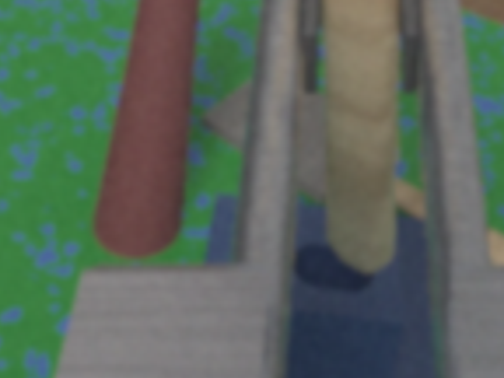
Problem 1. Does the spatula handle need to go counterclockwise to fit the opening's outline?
Yes

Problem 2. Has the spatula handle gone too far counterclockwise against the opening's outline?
No

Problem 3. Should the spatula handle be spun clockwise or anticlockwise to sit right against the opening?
anticlockwise

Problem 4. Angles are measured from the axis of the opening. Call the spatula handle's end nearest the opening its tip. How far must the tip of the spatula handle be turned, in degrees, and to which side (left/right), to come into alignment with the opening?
6 degrees, left

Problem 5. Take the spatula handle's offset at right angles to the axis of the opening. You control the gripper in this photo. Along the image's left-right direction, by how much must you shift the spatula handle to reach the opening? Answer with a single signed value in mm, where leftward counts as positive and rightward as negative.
+4 mm

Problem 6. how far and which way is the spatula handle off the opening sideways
4 mm right

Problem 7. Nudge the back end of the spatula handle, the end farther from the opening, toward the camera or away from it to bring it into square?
Away from it

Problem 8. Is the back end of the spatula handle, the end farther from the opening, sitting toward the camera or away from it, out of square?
Toward the camera

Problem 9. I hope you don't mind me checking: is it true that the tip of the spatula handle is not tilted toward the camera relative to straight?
Yes
